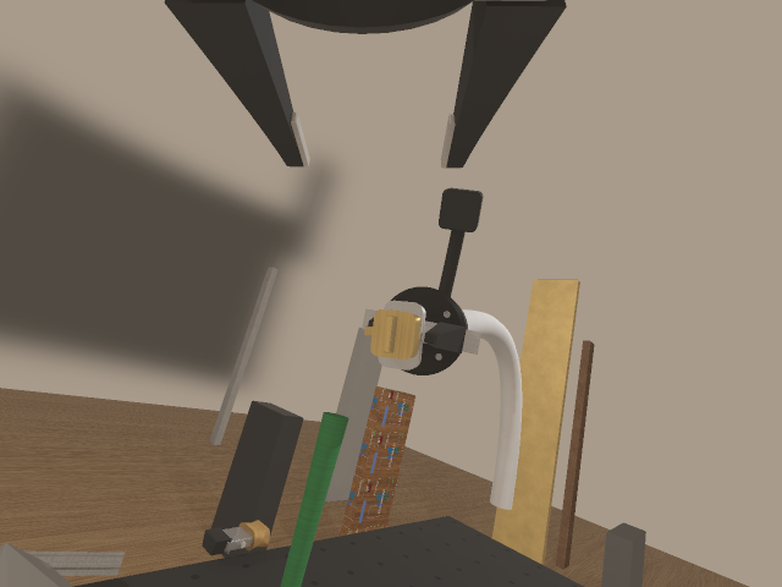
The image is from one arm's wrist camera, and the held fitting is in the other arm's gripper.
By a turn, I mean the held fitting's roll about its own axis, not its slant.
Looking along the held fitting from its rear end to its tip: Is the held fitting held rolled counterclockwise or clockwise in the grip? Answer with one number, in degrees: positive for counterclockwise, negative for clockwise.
-6
